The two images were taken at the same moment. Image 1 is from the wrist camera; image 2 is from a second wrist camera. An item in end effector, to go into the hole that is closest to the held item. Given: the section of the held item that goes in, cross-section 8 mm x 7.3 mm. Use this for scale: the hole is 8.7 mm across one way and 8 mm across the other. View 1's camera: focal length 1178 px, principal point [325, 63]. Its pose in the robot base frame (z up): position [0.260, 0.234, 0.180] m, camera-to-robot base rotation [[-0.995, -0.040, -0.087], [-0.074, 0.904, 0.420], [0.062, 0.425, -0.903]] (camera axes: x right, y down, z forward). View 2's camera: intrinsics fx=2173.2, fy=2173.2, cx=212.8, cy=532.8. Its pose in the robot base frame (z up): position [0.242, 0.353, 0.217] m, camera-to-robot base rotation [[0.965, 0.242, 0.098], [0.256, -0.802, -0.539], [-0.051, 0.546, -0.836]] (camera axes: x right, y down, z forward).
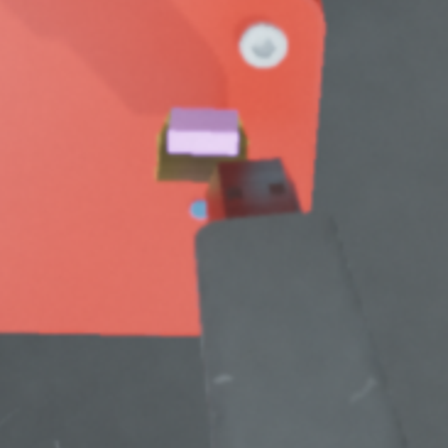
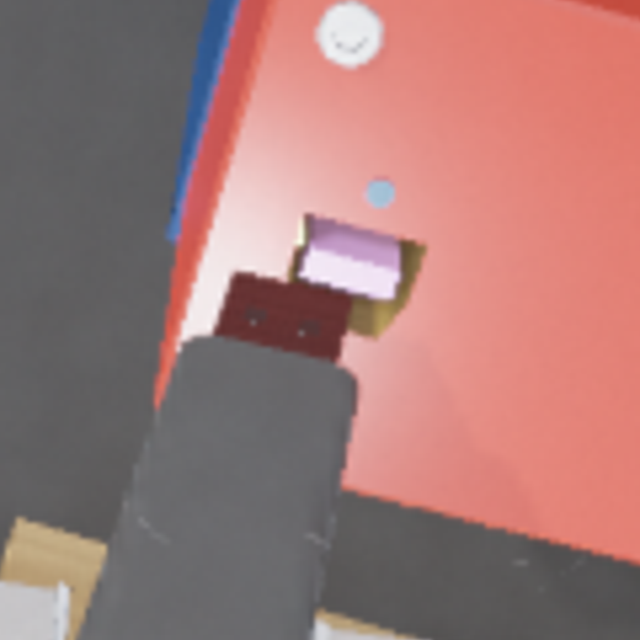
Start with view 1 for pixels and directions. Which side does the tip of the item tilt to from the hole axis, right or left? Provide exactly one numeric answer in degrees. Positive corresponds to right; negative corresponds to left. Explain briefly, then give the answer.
Tip at [250, 194]
30 mm back along its center line: [298, 426]
If it were straight, that would be at [252, 437]
The difference has a component of 45.5 px right
At about 15.41 px/mm, that's 45.5 / 15.41 = 3.0 mm
Its tail end leans asin(3.0 / 30) = 6° that way, so its tip points left
So: -6
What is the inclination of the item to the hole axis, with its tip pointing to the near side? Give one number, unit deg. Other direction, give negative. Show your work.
Tip at [250, 194]
30 mm back along its center line: [298, 426]
If it were straight, that would be at [252, 437]
The difference has a component of 9.5 px to the near side
At about 11.94 px/mm, that's 9.5 / 11.94 = 0.8 mm
Its tail end leans asin(0.8 / 30) = 2° that way, so its tip points to the far side
So: -2
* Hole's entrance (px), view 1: [202, 146]
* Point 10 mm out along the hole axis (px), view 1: [199, 202]
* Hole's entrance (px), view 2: [350, 279]
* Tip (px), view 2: [283, 329]
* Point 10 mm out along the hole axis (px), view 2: [350, 348]
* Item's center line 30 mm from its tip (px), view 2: [212, 588]
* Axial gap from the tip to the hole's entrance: 9.0 mm
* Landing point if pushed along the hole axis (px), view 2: [286, 268]
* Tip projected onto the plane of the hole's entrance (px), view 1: [250, 144]
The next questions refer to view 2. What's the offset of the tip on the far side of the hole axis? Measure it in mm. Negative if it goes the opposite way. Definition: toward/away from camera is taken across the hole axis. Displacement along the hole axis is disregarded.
-0.8
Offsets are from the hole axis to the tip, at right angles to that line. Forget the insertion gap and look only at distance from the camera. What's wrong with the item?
Too close to the camera.
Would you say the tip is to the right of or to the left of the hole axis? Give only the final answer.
Left
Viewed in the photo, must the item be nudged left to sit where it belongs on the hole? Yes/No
No
